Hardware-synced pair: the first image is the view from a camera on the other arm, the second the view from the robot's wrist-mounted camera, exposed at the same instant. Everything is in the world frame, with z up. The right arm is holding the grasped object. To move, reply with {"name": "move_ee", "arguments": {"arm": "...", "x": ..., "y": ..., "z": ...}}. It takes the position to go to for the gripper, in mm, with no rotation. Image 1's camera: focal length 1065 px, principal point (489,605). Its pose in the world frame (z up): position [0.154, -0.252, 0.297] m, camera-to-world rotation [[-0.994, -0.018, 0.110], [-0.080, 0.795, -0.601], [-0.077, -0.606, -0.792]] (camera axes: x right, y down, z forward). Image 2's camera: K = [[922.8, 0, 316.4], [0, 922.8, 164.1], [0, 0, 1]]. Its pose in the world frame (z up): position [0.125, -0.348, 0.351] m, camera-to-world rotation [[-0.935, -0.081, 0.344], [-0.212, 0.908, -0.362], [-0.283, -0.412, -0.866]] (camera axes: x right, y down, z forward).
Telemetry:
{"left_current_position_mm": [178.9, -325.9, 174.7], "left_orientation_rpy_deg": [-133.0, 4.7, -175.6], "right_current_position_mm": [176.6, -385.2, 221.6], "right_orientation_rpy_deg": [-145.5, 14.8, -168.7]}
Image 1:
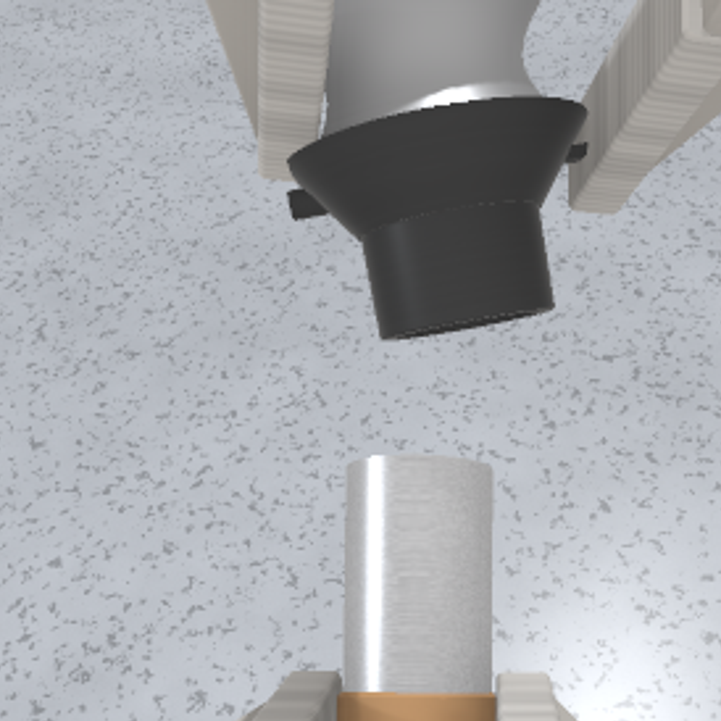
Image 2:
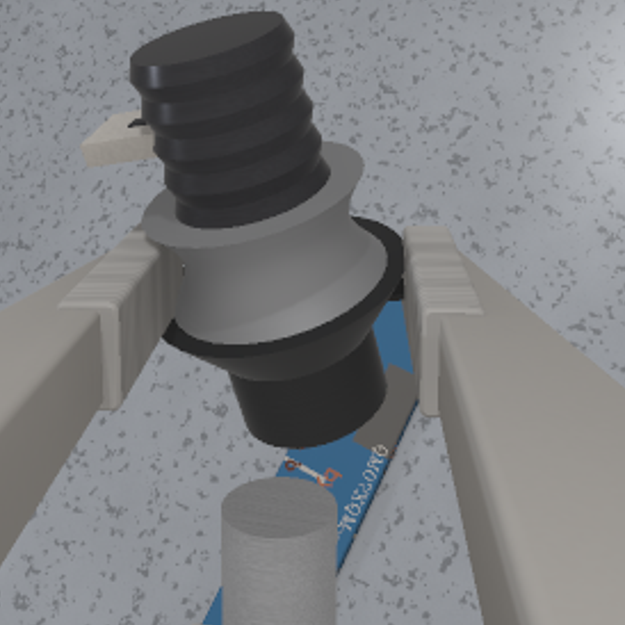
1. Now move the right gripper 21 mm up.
{"name": "move_ee", "arguments": {"arm": "right", "x": 176.6, "y": -385.2, "z": 242.6}}
